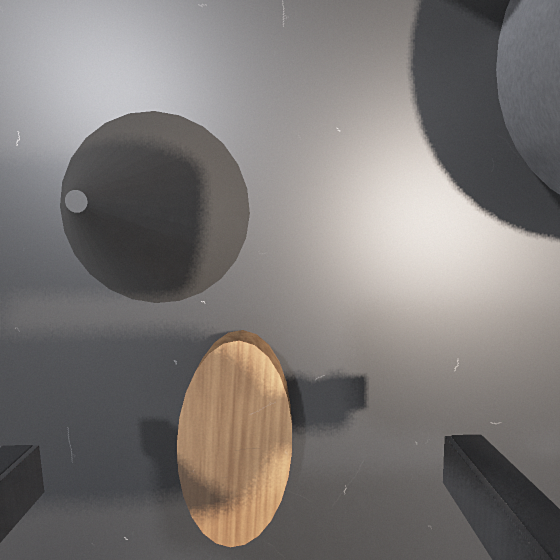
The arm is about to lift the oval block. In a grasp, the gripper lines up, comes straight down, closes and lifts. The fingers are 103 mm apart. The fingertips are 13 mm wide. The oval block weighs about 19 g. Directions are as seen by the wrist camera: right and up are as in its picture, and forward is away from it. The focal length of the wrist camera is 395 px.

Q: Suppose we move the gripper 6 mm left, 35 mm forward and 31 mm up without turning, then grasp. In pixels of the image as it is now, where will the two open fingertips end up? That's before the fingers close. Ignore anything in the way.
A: [85, 330] and [383, 324]

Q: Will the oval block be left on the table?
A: Yes

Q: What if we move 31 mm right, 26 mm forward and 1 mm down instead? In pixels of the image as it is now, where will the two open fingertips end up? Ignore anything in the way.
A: [187, 432] and [506, 424]

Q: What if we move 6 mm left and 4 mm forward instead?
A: [30, 460] and [414, 451]

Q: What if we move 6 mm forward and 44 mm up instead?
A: [55, 295] and [434, 287]

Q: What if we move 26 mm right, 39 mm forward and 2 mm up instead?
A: [181, 410] and [470, 403]
